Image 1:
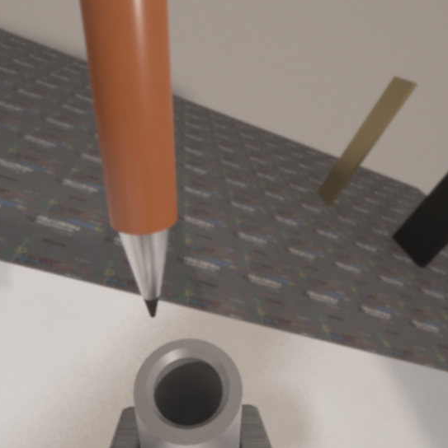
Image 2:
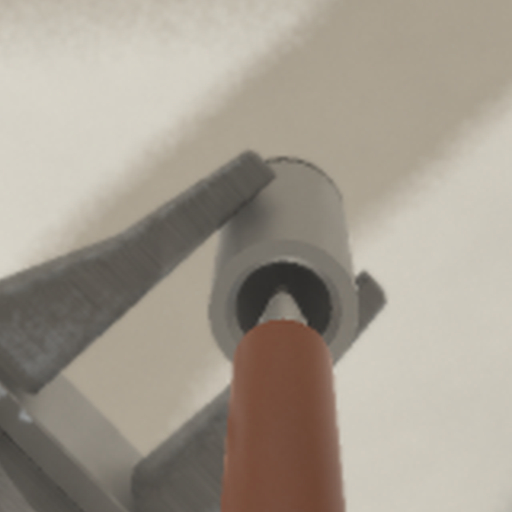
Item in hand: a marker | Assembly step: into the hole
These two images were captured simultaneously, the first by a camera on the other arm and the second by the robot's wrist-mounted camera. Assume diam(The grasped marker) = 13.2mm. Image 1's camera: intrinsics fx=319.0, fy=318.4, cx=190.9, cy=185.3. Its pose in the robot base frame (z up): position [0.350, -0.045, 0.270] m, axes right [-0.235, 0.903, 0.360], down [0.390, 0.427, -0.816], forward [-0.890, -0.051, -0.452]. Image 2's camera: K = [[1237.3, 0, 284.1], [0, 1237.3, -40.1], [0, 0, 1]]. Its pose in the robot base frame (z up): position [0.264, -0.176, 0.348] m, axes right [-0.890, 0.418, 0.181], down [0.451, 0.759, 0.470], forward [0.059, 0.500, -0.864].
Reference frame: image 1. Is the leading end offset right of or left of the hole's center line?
Left
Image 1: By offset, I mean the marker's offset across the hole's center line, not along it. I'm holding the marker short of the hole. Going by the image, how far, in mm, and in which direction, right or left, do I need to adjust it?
7.0 mm, right
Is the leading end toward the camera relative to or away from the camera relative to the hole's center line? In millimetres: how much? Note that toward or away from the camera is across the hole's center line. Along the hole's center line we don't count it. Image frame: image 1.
7.2 mm away
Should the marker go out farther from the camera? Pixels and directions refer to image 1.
No
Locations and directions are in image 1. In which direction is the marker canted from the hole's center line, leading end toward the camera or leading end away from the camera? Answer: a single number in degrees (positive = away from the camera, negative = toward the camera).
0
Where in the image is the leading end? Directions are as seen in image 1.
[152, 315]
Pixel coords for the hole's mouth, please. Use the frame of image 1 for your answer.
[187, 383]
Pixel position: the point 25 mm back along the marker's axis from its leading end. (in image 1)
[144, 221]
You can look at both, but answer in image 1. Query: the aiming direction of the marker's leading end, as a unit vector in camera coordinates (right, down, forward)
[0.02, 0.92, 0.40]
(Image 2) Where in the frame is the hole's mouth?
[283, 311]
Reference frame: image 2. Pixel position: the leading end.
[282, 288]
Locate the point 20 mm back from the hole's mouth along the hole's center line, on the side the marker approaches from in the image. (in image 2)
[284, 367]
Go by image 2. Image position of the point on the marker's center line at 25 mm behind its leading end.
[282, 363]
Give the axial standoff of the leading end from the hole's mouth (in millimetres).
14.5
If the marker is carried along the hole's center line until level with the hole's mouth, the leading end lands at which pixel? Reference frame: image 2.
[282, 253]
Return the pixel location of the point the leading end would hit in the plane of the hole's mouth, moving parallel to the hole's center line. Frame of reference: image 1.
[156, 359]
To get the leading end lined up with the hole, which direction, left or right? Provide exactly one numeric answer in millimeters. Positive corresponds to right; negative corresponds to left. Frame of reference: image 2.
0.2
